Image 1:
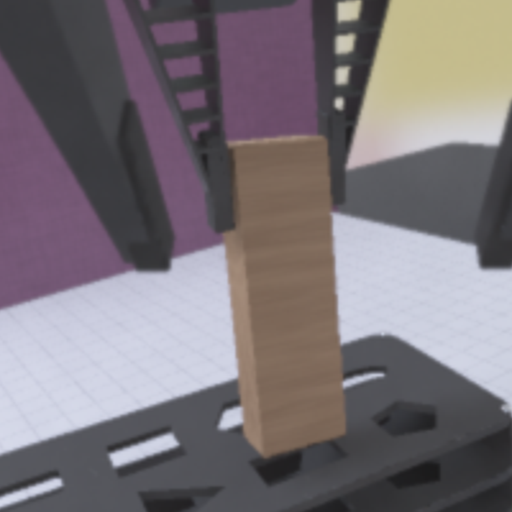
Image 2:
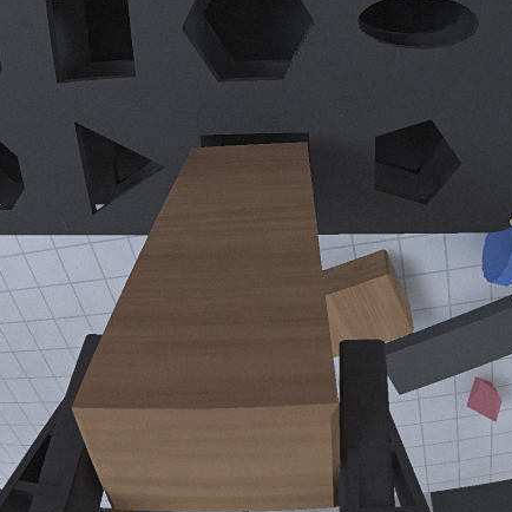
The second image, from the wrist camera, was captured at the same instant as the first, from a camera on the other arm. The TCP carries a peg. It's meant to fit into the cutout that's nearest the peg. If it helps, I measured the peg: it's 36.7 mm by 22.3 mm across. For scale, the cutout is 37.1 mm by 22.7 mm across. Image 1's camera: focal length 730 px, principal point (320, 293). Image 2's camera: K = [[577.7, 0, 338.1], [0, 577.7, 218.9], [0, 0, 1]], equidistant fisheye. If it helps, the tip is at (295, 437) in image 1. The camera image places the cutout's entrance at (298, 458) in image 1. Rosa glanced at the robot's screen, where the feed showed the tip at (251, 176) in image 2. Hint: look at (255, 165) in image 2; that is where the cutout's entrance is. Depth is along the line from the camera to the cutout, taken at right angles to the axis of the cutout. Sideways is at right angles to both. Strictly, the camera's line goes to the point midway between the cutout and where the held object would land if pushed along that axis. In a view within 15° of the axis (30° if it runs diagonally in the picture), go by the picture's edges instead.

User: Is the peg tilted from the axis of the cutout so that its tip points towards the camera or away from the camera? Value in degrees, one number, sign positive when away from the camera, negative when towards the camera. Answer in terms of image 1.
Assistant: -5.2

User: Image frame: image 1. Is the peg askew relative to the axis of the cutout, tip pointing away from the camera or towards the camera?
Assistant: Towards

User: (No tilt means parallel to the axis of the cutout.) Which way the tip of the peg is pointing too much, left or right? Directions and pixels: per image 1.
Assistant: It points too much to the left.

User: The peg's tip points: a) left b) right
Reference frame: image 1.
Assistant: a

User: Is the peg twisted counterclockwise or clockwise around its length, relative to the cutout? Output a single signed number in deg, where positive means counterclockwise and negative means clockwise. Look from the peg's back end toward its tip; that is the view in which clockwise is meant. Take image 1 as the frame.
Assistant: 0.0
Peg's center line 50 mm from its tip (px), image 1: (285, 323)
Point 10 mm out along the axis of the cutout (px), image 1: (295, 438)
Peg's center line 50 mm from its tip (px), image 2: (240, 245)
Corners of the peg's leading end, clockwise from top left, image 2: (197, 150), (303, 144), (305, 202), (203, 207)
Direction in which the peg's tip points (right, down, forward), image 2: [-0.08, -0.41, 0.91]
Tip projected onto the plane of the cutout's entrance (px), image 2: (255, 164)
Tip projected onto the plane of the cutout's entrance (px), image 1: (298, 458)
